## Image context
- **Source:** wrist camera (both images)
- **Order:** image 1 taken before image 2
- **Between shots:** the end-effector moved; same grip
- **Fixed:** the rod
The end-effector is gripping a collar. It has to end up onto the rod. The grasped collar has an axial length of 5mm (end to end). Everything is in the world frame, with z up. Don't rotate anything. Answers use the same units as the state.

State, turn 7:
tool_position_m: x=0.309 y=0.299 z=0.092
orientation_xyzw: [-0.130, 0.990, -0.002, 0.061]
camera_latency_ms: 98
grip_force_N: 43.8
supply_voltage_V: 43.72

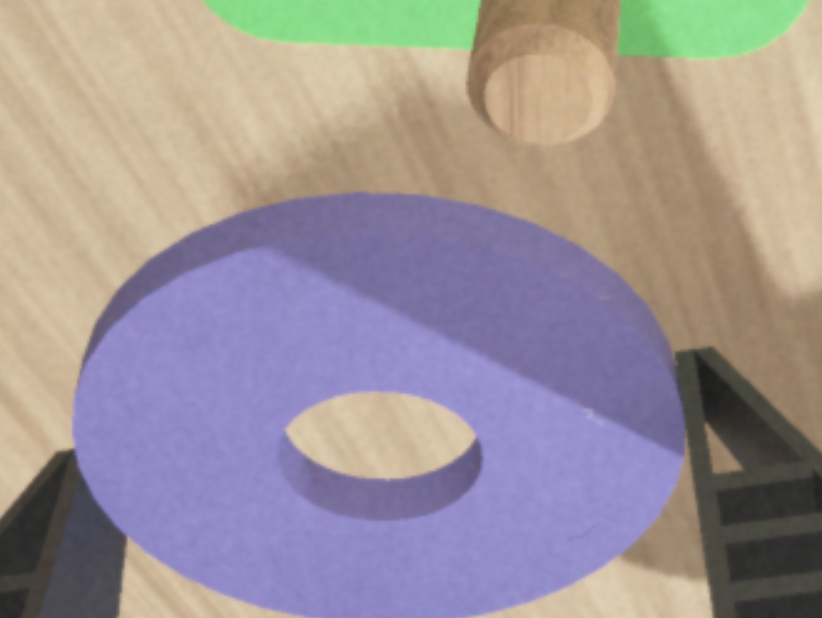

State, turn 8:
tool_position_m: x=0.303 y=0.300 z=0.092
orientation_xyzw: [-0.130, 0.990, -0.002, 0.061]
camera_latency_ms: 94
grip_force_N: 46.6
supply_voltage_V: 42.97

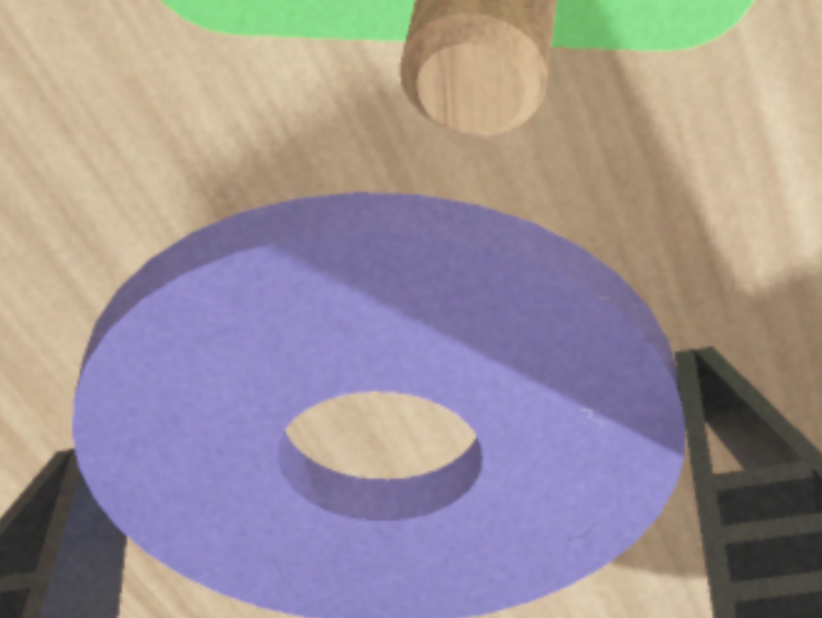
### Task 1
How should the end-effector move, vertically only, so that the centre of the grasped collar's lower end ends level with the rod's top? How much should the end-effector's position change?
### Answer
x=0.000 y=0.000 z=-0.037

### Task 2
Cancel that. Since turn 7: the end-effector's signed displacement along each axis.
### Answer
x=-0.006 y=0.001 z=0.000
